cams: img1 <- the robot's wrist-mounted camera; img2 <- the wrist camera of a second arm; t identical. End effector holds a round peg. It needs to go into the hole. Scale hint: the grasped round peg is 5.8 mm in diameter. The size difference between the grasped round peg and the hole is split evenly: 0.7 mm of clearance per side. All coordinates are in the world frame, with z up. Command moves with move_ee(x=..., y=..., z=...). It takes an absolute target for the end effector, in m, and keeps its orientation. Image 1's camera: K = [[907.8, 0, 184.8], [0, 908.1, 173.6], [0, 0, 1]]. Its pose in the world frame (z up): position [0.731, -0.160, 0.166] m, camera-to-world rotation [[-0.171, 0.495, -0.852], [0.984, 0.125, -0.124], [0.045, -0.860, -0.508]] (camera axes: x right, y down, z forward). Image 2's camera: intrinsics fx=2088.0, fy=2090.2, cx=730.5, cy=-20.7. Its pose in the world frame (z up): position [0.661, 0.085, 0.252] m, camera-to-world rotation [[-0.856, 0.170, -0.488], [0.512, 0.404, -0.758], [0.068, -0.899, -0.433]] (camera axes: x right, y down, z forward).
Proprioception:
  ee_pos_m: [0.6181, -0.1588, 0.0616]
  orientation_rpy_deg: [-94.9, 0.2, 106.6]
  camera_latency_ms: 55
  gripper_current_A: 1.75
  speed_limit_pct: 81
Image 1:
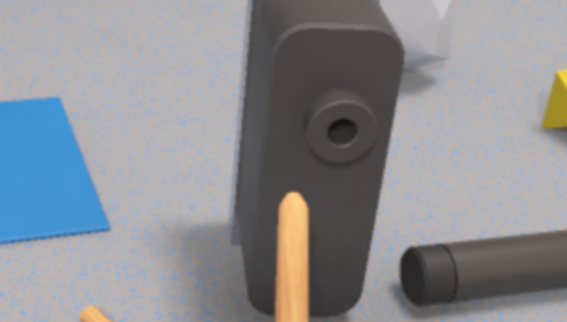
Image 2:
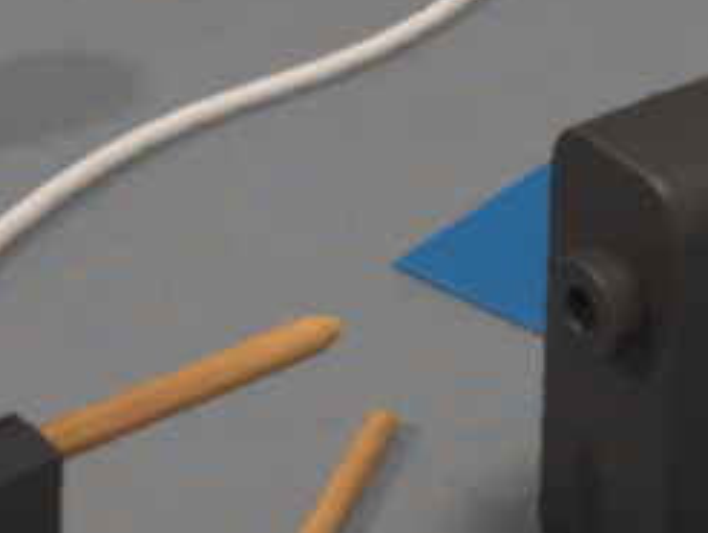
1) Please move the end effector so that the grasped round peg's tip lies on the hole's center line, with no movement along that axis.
move_ee(x=0.6149, y=-0.1427, z=0.0598)
